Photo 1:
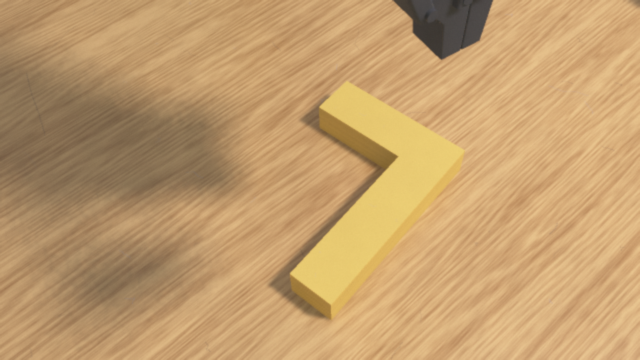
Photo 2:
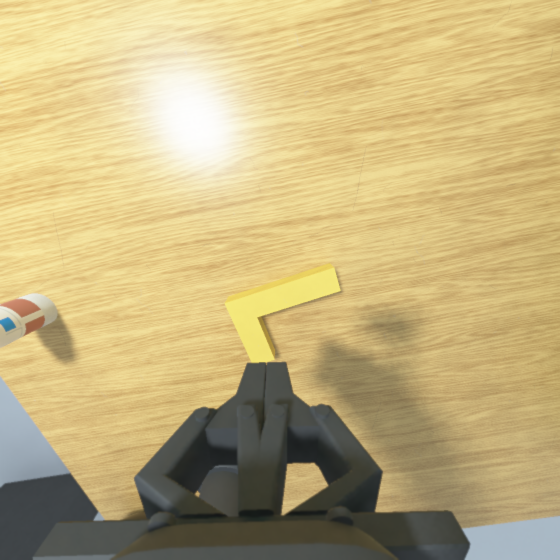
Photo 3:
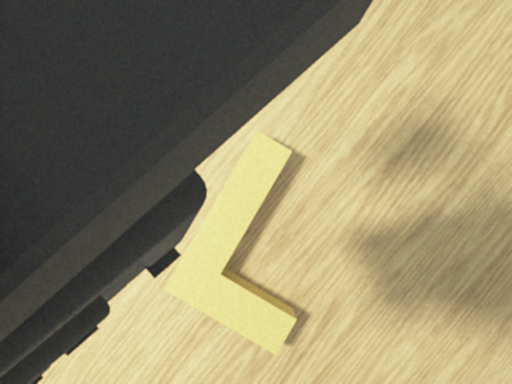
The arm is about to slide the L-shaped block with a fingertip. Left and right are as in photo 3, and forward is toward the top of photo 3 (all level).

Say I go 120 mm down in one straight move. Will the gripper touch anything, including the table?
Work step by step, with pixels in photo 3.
Path of the gripper's tip: (103, 255) to (200, 216)
Height above the table: 151 mm to 31 mm
Nothing is in the way.
Answer: No.
